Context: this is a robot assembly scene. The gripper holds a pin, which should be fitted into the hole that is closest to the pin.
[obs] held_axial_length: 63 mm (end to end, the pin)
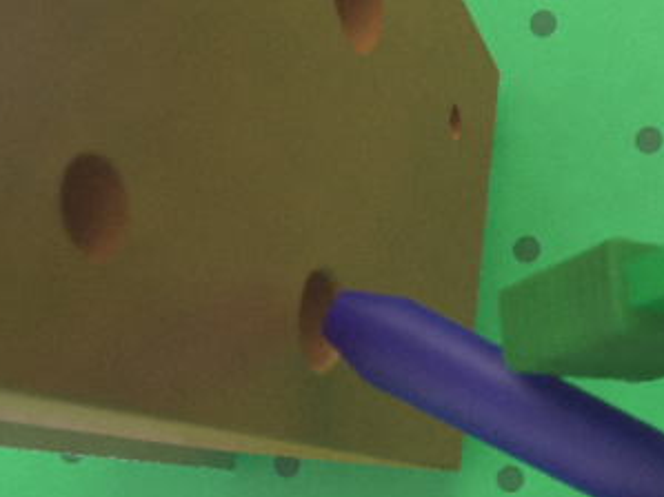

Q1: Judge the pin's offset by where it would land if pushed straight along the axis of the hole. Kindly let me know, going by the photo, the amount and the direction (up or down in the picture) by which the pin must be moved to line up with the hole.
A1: Down, 1 mm

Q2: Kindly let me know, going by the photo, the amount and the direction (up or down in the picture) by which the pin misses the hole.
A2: Up, 1 mm

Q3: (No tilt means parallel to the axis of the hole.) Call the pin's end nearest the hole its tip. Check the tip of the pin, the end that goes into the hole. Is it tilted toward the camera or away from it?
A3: Toward the camera

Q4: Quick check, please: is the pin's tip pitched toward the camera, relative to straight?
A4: Yes

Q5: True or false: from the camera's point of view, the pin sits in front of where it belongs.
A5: True

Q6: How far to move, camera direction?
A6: 4 mm away from the camera.

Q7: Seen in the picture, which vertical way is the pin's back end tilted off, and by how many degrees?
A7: Down, 23°

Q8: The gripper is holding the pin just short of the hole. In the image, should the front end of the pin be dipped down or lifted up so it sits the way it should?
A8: down

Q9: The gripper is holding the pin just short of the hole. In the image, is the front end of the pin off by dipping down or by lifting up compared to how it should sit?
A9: up
